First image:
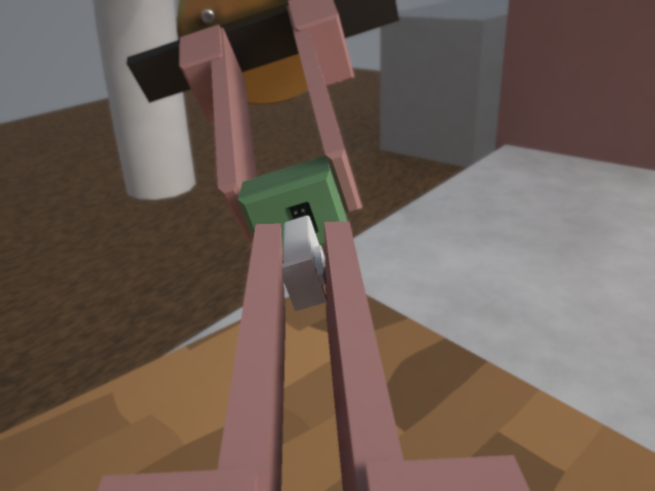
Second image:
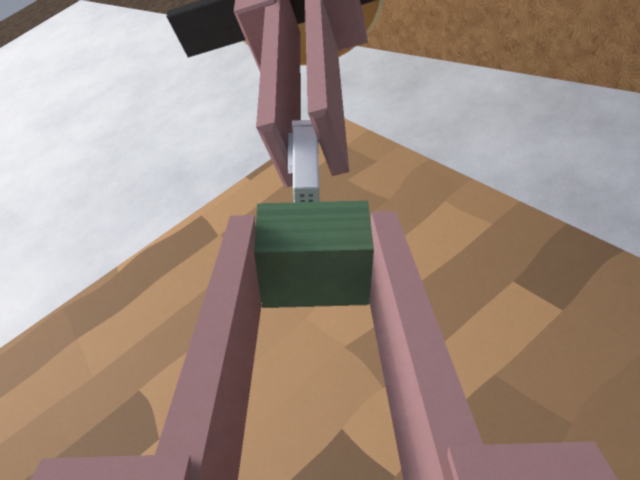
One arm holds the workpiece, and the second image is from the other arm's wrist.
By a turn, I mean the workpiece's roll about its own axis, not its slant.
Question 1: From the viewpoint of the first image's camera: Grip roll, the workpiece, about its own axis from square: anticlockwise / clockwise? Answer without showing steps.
Anticlockwise
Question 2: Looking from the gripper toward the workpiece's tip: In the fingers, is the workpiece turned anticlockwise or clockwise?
Anticlockwise
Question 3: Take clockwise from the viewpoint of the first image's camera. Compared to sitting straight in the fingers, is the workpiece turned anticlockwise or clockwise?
Anticlockwise
